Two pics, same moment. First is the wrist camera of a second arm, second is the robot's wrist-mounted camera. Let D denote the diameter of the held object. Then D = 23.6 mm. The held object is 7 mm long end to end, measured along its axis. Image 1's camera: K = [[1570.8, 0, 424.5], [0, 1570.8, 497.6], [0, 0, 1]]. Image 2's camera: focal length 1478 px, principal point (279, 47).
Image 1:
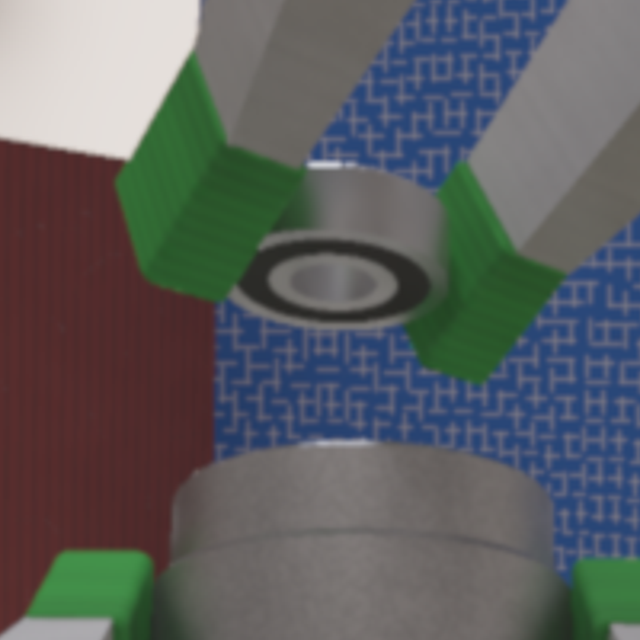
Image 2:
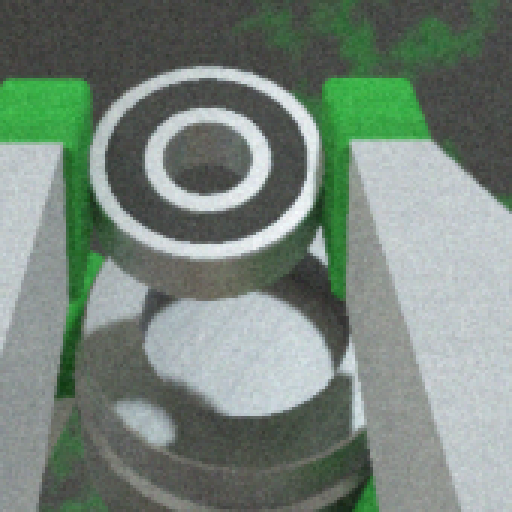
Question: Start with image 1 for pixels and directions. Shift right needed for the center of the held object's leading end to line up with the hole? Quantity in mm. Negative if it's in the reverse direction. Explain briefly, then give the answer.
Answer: Leading end at (333, 283), hole at (364, 507)
Gap along the axis ≈ 23.2 mm
Pushed straight in, it lands at (328, 498)
Its miss has a component of 35.7 px left
Scale that way ≈ 10.21 px/mm
Offset = 35.7 / 10.21 = 3.5 mm
=> 3.5
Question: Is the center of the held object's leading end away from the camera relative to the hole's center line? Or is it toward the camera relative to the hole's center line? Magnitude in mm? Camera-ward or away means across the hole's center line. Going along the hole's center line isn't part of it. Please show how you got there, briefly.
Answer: Image 1: leading end at (333, 283), hole at (364, 507)
Image 2: leading end at (207, 199), hole at (246, 320)
Let g be the gap along the axis, d the offset away from image 1's camera, and s the offset to the right in image 1
s ≈ -3.5 mm
In image 1 it looks 22.9 mm out along the axis: 0.95 g - 0.32 d = 22.9
In image 2 it looks 12.0 mm out along the axis: 0.53 g + 0.72 d - 0.45 s = 12.0
Solving: g = 23.2 mm, d = -2.6 mm
=> Toward, 2.6 mm
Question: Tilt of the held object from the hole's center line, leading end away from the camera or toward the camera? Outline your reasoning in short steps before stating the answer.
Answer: Leading end at (333, 283)
10 mm back along its center line: (337, 195)
If it were straight, that would be at (334, 197)
The difference has a component of 1.5 px toward the camera
At about 4.9 px/mm, that's 1.5 / 4.9 = 0.3 mm
Its back end leans asin(0.3 / 10) = 2° that way, so its leading end points away from the camera
=> Away
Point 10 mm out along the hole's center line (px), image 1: (365, 414)
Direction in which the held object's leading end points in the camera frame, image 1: [-0.02, 0.95, -0.30]
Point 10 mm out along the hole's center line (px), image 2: (247, 270)
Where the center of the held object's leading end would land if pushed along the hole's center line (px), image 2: (208, 321)
